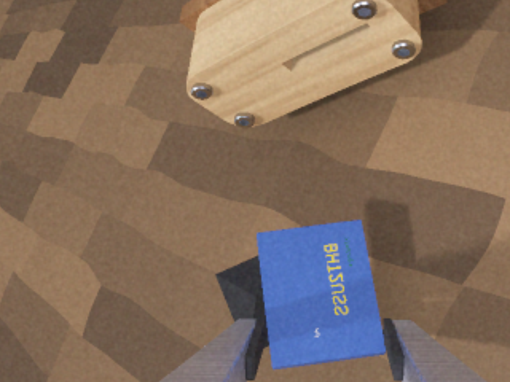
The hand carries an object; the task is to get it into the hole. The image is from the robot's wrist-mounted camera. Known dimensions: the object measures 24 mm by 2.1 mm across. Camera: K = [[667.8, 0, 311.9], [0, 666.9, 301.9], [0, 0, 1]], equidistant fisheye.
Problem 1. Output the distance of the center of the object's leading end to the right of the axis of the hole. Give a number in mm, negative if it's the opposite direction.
-3.0
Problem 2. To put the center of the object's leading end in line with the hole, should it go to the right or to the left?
right
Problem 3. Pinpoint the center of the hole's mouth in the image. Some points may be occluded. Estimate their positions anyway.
(327, 48)
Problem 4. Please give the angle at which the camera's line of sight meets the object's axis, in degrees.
61
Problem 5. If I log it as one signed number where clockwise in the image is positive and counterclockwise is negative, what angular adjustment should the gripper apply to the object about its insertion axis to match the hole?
-37°
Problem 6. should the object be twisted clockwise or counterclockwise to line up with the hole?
counterclockwise
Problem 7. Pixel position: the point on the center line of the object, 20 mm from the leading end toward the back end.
(321, 308)
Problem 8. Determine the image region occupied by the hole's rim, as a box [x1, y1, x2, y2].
[281, 22, 376, 71]
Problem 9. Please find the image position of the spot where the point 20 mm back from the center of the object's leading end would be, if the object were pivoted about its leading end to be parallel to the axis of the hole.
(305, 310)
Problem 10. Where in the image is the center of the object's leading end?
(308, 227)
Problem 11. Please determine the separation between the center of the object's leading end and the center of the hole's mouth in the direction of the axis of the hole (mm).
43.8
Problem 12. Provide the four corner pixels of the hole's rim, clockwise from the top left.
(281, 63), (366, 22), (376, 32), (291, 71)
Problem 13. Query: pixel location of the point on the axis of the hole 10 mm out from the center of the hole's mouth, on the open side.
(326, 79)
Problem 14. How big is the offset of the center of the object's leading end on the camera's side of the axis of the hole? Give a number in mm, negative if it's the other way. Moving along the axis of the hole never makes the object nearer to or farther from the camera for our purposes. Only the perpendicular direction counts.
-12.1
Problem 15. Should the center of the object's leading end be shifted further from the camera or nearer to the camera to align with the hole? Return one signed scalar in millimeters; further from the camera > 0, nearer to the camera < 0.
-12.1
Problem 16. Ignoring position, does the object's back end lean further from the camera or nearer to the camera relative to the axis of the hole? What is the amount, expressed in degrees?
3° nearer
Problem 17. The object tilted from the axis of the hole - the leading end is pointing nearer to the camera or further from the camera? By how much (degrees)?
3° further
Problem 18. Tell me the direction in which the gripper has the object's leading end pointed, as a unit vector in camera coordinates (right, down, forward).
[-0.14, -0.92, 0.38]
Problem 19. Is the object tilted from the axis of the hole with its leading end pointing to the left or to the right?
left
